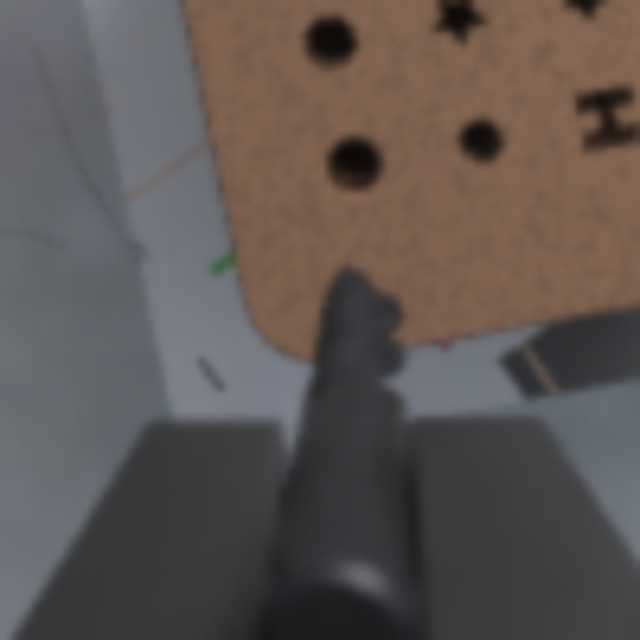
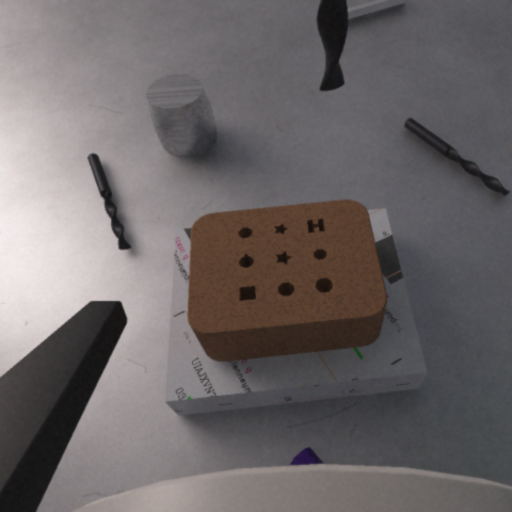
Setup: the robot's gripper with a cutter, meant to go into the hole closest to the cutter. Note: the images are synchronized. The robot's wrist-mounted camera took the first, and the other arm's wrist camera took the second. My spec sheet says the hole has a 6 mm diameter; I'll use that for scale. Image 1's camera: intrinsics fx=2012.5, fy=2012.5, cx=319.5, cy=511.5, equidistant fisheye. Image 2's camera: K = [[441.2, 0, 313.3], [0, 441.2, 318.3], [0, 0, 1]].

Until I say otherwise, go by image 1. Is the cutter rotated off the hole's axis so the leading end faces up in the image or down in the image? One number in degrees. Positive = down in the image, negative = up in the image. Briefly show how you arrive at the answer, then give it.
Leading end at (363, 302)
50 mm back along its center line: (348, 489)
If it were straight, that would be at (364, 487)
The difference has a component of 1.5 px down in the image
At about 20.61 px/mm, that's 1.5 / 20.61 = 0.1 mm
Its back end leans asin(0.1 / 50) = 0° that way
Answer: 0

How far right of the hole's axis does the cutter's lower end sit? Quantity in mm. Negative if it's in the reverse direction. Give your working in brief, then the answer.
Leading end at (363, 302), hole at (354, 165)
Gap along the axis ≈ 71.5 mm
Pushed straight in, it lands at (363, 185)
Its miss has a component of 8.9 px right
Scale that way ≈ 9.46 px/mm
Offset = 8.9 / 9.46 = 0.9 mm
Answer: 0.9

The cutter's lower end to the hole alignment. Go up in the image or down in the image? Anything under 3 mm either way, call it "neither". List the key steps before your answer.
Leading end at (363, 302), hole at (354, 165)
Gap along the axis ≈ 71.5 mm
Pushed straight in, it lands at (363, 185)
Its miss has a component of 20.1 px down in the image
Scale that way ≈ 9.36 px/mm
Offset = 20.1 / 9.36 = 2.1 mm
Answer: neither

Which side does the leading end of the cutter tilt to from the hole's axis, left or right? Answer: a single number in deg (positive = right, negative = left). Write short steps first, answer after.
Leading end at (363, 302)
50 mm back along its center line: (348, 489)
If it were straight, that would be at (364, 487)
The difference has a component of 16.3 px left
At about 21.37 px/mm, that's 16.3 / 21.37 = 0.8 mm
Its back end leans asin(0.8 / 50) = 1° that way, so its leading end points right
Answer: 1

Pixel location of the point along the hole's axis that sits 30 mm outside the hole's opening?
(353, 200)

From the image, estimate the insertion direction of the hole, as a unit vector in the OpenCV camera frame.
[0.02, -0.28, 0.96]

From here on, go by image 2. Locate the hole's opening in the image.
(324, 285)

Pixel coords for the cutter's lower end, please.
(332, 86)

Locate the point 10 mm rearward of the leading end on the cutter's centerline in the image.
(332, 35)

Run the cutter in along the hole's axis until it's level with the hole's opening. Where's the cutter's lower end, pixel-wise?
(330, 283)
